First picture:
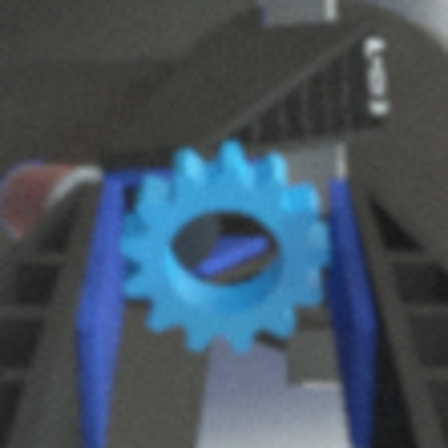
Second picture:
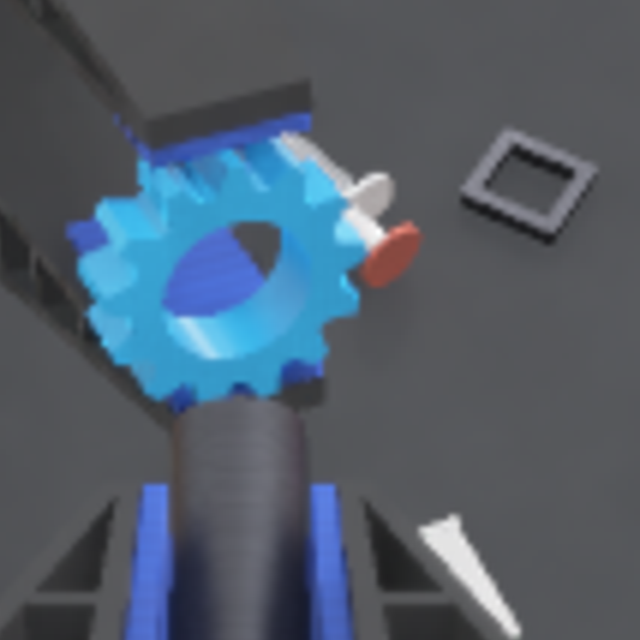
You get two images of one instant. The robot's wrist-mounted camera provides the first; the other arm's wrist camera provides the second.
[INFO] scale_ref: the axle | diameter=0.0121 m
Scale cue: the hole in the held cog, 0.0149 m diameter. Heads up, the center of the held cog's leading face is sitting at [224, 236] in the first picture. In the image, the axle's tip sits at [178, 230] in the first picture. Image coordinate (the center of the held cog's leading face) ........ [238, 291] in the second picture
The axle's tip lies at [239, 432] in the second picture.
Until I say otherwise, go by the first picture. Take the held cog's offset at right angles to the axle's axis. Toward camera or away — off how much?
2 mm away from the camera.
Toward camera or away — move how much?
2 mm toward the camera.
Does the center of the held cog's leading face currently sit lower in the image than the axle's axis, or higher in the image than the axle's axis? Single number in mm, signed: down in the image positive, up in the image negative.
0
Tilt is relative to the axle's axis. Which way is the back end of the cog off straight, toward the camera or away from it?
Toward the camera, by 15°.
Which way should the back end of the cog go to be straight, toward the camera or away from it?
Away from the camera, by 15°.
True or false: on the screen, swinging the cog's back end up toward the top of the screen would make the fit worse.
False
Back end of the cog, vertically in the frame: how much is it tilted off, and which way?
26°, down
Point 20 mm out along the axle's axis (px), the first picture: [227, 239]
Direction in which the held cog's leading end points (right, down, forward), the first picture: [0.00, -0.40, 0.92]
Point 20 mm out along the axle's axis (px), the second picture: [239, 253]
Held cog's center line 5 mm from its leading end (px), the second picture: [219, 264]
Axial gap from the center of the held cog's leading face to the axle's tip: 14 mm
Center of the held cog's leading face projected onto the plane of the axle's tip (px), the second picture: [238, 422]
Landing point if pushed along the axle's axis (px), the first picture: [189, 230]
